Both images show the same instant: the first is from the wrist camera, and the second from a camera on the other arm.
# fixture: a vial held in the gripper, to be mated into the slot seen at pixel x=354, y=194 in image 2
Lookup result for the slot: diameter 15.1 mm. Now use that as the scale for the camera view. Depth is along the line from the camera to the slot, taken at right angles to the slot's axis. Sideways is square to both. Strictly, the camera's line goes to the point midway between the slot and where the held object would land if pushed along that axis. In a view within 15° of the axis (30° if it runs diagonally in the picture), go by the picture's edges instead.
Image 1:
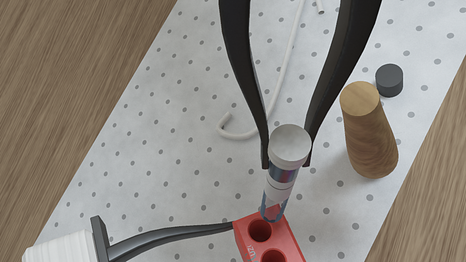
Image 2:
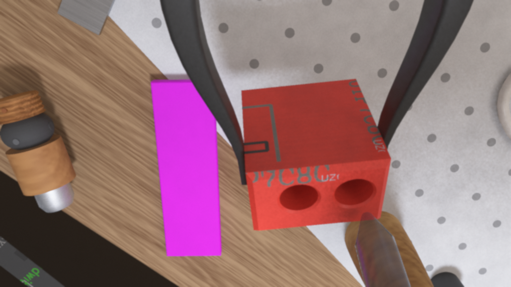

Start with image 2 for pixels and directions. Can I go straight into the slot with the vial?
Not yet. Move the vial 1.9 mm left and 9.6 mm closer to the camera. Then guide it straight in.
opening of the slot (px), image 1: x=260, y=230
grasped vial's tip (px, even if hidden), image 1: x=269, y=217
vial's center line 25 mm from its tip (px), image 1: x=273, y=205
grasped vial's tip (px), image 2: x=366, y=214
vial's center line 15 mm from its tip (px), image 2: x=376, y=248
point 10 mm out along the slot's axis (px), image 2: x=360, y=214
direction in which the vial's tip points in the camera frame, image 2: [-0.04, -0.69, 0.72]
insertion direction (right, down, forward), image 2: [-0.05, -0.66, 0.75]
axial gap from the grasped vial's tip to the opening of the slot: 3.6 mm
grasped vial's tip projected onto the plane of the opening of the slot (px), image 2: x=364, y=207
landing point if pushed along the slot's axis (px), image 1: x=269, y=219
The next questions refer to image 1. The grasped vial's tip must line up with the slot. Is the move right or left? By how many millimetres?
5.4 mm left
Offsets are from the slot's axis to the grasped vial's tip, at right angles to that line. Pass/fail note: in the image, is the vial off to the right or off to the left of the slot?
Off to the right
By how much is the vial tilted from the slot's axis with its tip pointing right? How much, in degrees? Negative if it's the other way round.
-2
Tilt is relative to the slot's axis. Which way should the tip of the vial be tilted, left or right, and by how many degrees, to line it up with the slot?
Right, 2 degrees
